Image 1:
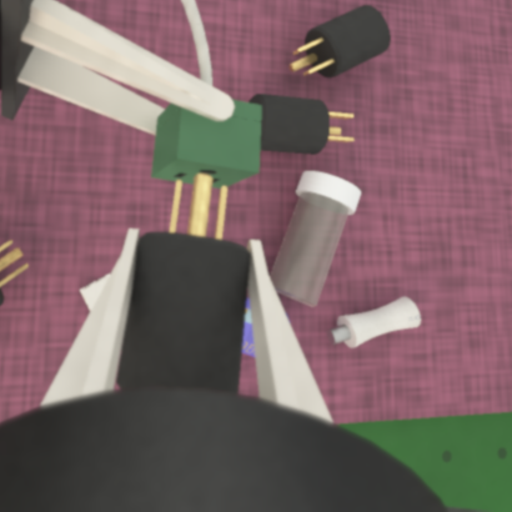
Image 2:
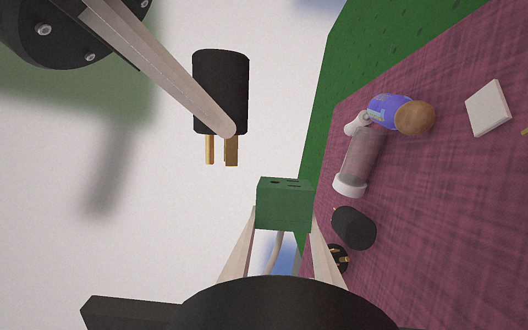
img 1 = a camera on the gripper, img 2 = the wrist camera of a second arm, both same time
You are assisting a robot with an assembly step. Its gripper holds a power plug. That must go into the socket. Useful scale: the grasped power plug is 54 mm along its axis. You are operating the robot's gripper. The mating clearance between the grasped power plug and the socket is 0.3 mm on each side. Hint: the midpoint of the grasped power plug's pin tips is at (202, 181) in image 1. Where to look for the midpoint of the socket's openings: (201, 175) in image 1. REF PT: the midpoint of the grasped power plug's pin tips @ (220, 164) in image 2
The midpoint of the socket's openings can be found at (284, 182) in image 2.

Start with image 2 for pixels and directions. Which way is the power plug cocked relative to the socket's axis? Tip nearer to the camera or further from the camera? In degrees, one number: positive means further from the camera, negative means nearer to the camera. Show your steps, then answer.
Tip at (220, 164)
50 mm back along its center line: (221, 65)
If it were straight, that would be at (223, 67)
The difference has a component of 1.7 px nearer to the camera
At about 0.61 px/mm, that's 1.7 / 0.61 = 2.8 mm
Its tail end leans asin(2.8 / 50) = 3° that way, so its tip points further from the camera
Final answer: +3

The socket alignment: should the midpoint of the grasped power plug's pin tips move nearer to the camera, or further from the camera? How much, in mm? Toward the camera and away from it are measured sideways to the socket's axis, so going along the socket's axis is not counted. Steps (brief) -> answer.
Image 2: tip at (220, 164), socket at (284, 182)
Image 1: tip at (202, 181), socket at (201, 175)
Let g be the gap along the axis, d the offset away from image 2's camera, and s the offset to the right in image 2
s ≈ -36.8 mm
In image 2 it looks 7.5 mm out along the axis: 0.97 g + 0.22 d + 0.03 s = 7.5
In image 1 it looks 0.3 mm across the axis (right is positive): 0.97 d - 0.24 s = 0.3
Solving: g = 10.9 mm, d = -8.8 mm
Final answer: Further, 8.8 mm

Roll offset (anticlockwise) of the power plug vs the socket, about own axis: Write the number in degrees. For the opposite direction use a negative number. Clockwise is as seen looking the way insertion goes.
+18
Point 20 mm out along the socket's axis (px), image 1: (197, 232)
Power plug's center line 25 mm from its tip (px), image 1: (190, 273)
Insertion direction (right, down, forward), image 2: [-0.05, 0.99, 0.15]
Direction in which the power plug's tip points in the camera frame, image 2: [-0.04, 0.98, 0.21]
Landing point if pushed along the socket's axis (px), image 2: (220, 183)
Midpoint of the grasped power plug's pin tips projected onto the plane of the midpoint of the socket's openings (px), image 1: (205, 143)
